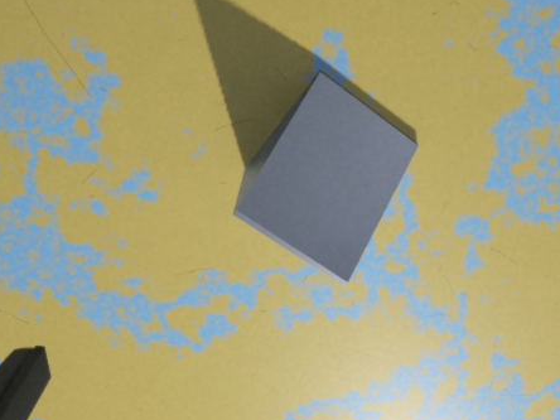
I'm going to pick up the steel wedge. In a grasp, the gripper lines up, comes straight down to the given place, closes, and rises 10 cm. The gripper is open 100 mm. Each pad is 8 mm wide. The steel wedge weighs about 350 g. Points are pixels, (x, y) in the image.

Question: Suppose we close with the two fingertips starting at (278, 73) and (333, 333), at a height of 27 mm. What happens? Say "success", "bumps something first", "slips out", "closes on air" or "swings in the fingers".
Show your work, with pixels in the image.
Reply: Way in: clear.
The fingers overlap it by 12 mm from their tips.
They meet a corner or a slope.
That's too steep for friction to hold.
Answer: slips out
